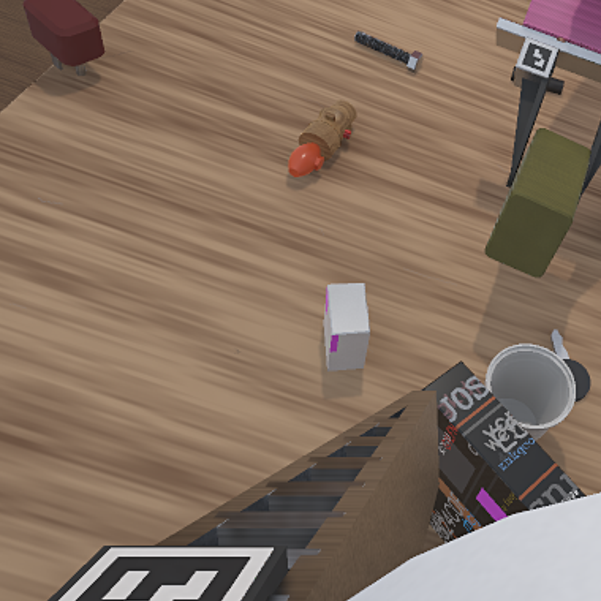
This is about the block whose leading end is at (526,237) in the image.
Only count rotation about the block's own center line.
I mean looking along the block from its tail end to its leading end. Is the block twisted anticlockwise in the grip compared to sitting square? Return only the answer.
yes
